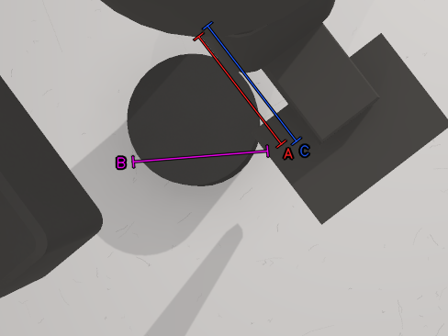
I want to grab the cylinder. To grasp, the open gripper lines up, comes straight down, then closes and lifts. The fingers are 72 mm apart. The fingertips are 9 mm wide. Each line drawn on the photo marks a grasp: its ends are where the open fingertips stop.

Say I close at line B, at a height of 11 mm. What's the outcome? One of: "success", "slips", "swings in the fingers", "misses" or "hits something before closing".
success
